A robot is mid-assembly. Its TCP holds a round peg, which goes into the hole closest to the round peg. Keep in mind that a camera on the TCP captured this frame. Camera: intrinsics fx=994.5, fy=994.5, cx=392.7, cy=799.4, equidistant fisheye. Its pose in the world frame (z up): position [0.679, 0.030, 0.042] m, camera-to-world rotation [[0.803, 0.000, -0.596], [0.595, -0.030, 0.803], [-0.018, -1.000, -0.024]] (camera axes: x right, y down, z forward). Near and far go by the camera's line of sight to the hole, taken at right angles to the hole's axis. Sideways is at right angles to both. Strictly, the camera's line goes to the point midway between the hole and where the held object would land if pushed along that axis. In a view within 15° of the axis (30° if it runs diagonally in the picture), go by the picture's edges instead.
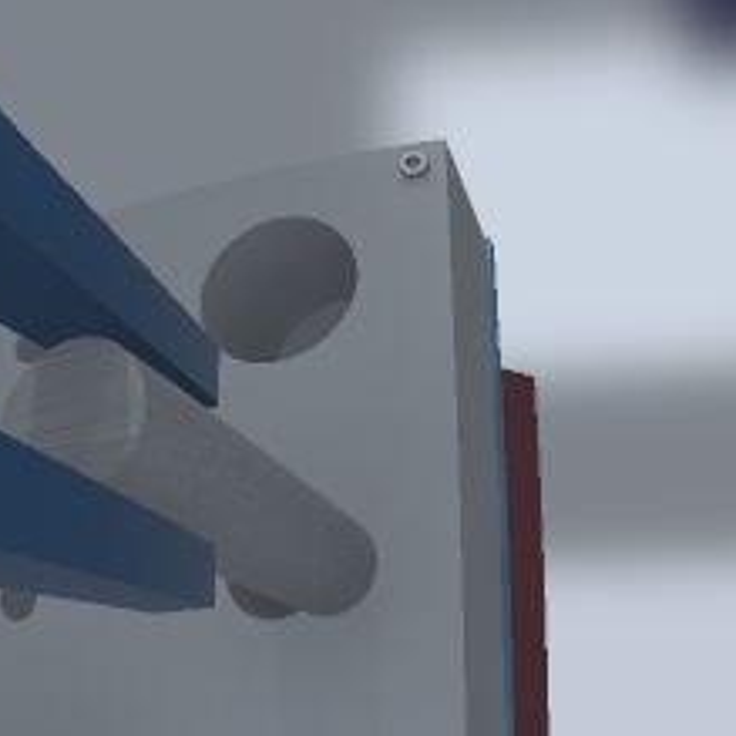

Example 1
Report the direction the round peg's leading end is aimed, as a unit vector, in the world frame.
[-0.36, 0.93, 0.00]
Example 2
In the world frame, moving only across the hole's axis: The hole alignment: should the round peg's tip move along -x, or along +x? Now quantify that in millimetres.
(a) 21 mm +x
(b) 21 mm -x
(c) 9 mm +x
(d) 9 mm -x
d
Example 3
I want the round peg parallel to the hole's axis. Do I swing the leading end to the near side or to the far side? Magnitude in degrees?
0 deg
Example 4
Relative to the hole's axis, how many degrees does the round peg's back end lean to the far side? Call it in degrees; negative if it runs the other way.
0
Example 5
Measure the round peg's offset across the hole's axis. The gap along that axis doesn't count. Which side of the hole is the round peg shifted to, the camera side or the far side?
The camera side, 8 mm.
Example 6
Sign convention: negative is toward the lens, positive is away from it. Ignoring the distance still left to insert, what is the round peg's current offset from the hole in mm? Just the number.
-8
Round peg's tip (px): (326, 565)
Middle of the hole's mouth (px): (273, 567)
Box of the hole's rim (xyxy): [225, 515, 324, 620]
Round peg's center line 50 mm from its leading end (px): (181, 481)
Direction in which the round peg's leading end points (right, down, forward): [0.27, -0.03, 0.96]
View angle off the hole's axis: 25 deg
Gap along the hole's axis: 0 mm
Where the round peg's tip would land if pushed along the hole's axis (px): (327, 565)
